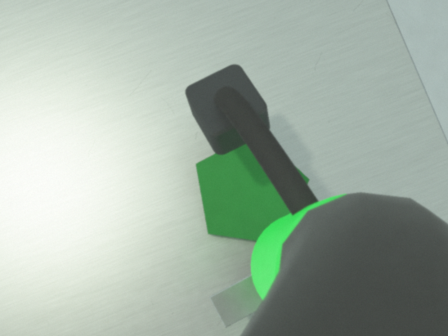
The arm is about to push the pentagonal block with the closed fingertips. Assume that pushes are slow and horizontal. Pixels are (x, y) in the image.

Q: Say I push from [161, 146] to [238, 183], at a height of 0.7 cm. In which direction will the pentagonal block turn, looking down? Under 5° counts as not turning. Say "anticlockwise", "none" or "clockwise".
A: none
